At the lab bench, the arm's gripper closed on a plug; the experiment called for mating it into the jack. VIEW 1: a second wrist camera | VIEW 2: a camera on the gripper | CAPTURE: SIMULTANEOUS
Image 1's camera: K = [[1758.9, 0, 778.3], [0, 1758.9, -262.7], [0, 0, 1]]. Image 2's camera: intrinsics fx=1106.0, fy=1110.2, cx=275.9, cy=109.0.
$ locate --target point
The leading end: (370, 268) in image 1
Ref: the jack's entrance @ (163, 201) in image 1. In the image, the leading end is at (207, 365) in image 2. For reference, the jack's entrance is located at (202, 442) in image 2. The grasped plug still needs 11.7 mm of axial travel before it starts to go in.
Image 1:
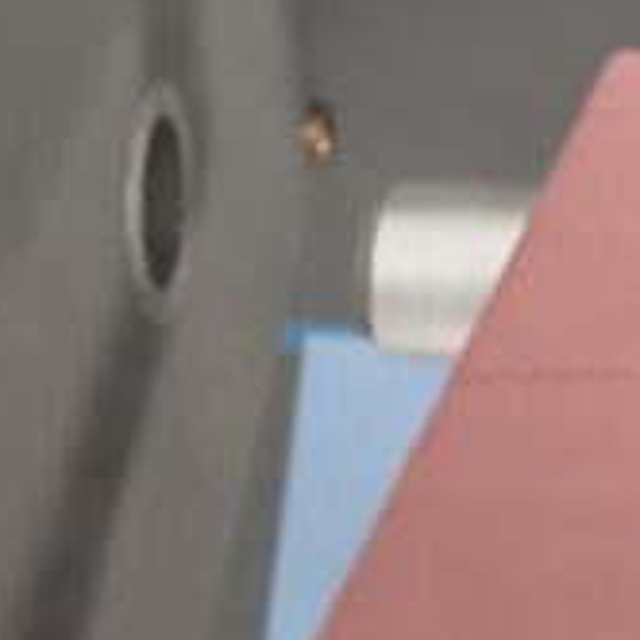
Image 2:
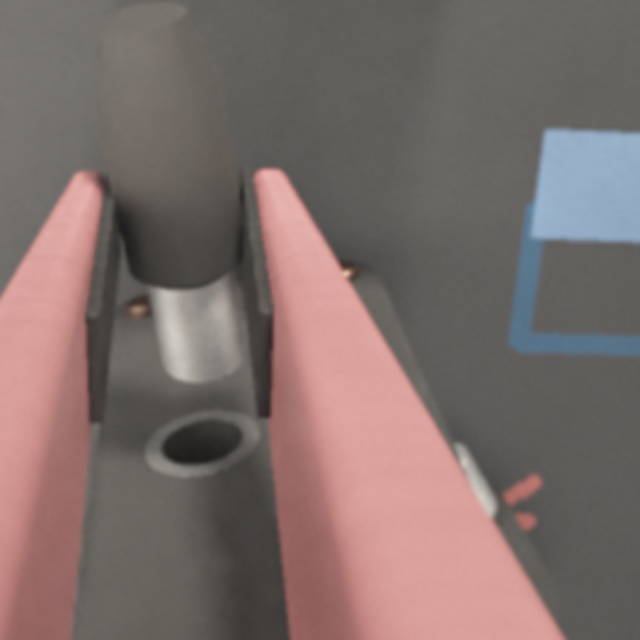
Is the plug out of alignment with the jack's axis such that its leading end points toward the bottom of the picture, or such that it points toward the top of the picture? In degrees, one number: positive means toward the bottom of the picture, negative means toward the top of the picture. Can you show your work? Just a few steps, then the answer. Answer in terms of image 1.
Leading end at (370, 268)
10 mm back along its center line: (551, 272)
If it were straight, that would be at (553, 254)
The difference has a component of 17.7 px toward the bottom of the picture
At about 18.93 px/mm, that's 17.7 / 18.93 = 0.9 mm
Its rear end leans asin(0.9 / 10) = 5° that way, so its leading end points toward the top of the picture
Answer: -5
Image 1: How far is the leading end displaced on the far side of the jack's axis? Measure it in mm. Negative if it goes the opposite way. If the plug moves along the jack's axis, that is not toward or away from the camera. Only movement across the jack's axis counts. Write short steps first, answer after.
Image 1: leading end at (370, 268), jack at (163, 201)
Image 2: leading end at (207, 365), jack at (202, 442)
Let g be the gap along the axis, d the offset away from image 1's camera, and s the offset downward in image 1
s ≈ 4.5 mm
In image 1 it looks 10.8 mm out along the axis: 0.97 g + 0.25 d - 0.01 s = 10.8
In image 2 it looks 2.1 mm across the axis (right is positive): 0.65 d + 0.76 s = 2.1
Solving: g = 11.7 mm, d = -2.0 mm
Answer: -2.0
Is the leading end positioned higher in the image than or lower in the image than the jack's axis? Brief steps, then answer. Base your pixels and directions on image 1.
Leading end at (370, 268), jack at (163, 201)
Gap along the axis ≈ 11.7 mm
Pushed straight in, it lands at (152, 286)
Its miss has a component of 84.3 px toward the bottom of the picture
Scale that way ≈ 18.8 px/mm
Offset = 84.3 / 18.8 = 4.5 mm
Answer: lower
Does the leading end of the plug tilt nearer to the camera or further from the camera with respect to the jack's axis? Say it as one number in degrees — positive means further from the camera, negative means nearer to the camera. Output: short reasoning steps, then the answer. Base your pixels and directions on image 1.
If it were straight, the plug would be seen about 81° from end-on
It's seen about 75° from end-on
Its rear end leans 81 - 75 = 6° nearer to the camera, so its leading end points further from the camera
Answer: +6
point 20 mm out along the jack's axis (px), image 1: (522, 174)
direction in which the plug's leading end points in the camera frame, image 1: [-1.00, -0.01, 0.05]
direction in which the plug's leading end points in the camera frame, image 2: [0.12, 0.91, 0.40]
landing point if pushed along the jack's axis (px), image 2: (224, 458)
